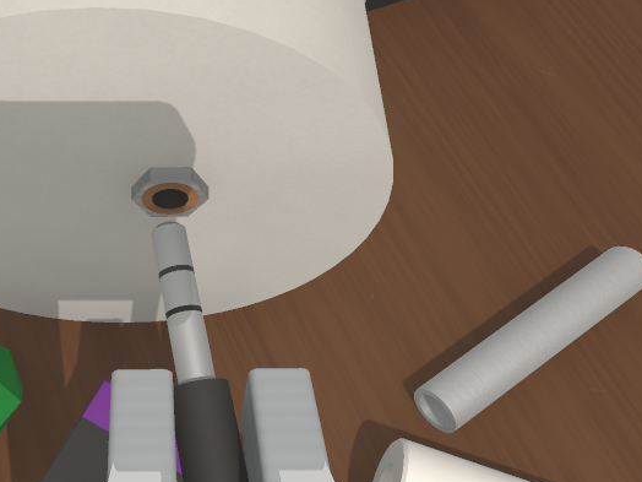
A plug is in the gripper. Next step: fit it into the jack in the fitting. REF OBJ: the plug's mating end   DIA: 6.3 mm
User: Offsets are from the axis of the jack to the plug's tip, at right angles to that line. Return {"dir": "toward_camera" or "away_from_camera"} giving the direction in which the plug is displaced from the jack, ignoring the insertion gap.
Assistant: {"dir": "away_from_camera"}
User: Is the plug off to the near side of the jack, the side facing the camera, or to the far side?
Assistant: far
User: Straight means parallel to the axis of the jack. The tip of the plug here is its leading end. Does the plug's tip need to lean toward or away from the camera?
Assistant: It needs to lean away from the camera.
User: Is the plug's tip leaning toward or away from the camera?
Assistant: It's leaning toward the camera.
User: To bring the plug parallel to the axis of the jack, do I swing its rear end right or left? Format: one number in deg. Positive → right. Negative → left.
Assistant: -9
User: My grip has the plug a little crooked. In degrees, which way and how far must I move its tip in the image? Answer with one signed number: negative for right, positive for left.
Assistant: -9°
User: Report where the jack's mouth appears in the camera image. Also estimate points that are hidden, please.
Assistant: (170, 199)
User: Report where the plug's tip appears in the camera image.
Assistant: (167, 227)
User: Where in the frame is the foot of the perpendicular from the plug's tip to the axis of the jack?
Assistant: (170, 216)
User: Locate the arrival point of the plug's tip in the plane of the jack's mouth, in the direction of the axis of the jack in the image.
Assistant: (167, 209)
